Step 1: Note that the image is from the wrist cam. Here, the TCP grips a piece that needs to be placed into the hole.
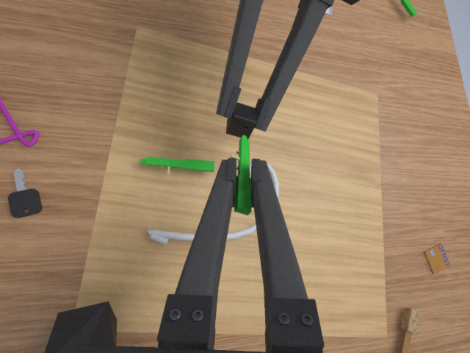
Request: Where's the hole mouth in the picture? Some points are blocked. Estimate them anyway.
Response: (245, 127)
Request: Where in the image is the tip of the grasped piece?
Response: (244, 135)
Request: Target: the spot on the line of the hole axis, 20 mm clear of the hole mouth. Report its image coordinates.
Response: (245, 145)
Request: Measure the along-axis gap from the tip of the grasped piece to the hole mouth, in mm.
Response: 7.6
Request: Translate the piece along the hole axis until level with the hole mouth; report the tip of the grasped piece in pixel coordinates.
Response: (244, 129)
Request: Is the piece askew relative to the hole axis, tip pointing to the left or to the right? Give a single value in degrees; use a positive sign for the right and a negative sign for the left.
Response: 0
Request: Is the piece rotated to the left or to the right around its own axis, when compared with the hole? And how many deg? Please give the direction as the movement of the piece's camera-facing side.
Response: Unclear from this view: somewhere between 23 degrees left and 32 degrees right. A closer look or another angle would help.
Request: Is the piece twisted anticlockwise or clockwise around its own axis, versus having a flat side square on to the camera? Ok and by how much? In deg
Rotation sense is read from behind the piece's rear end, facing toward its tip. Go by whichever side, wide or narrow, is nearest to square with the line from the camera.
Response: Unclear from this view: somewhere between 36 degrees clockwise and 20 degrees anticlockwise. A closer look or another angle would help.
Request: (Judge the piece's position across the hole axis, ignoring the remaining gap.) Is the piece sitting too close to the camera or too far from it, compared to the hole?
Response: Too far
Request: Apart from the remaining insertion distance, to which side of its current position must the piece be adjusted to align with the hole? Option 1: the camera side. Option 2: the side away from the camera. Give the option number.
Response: 1
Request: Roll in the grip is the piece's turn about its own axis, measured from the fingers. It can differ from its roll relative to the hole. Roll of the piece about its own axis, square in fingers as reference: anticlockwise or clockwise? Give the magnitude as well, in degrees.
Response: Unclear from this view: somewhere between 40 degrees clockwise and 15 degrees anticlockwise. A closer look or another angle would help.
